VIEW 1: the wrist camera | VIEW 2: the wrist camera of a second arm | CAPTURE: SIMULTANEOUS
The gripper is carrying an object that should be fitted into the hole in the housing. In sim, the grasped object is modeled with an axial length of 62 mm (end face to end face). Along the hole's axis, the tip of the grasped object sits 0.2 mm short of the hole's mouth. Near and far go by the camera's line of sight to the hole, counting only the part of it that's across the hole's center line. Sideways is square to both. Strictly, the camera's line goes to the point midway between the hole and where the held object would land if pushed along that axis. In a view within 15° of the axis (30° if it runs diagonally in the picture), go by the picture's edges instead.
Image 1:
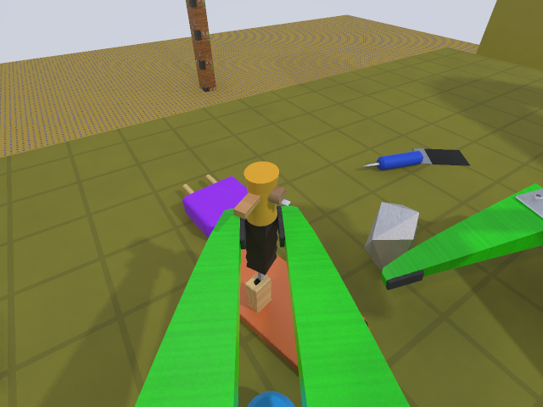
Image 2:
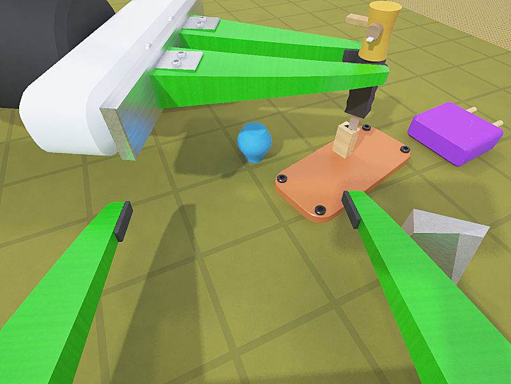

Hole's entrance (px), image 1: [258, 280]
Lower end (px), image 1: [261, 276]
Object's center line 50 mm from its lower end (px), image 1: [261, 198]
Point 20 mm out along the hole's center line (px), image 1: [256, 253]
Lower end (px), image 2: [352, 128]
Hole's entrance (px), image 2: [349, 127]
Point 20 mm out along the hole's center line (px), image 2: [358, 95]
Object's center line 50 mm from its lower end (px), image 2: [377, 36]
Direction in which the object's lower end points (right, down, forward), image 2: [0.04, 0.65, 0.76]
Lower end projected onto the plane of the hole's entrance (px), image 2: [352, 129]
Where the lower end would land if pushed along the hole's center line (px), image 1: [261, 277]
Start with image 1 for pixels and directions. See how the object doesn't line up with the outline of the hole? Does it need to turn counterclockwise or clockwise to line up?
clockwise
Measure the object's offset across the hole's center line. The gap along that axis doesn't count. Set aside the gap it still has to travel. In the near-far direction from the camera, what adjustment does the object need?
Move it nearer the camera.
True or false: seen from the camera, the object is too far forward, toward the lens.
False
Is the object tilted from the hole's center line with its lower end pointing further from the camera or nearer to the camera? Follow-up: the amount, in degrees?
Further, 1.9°
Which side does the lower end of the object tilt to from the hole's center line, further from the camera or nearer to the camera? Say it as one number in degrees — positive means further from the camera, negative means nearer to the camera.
1.9
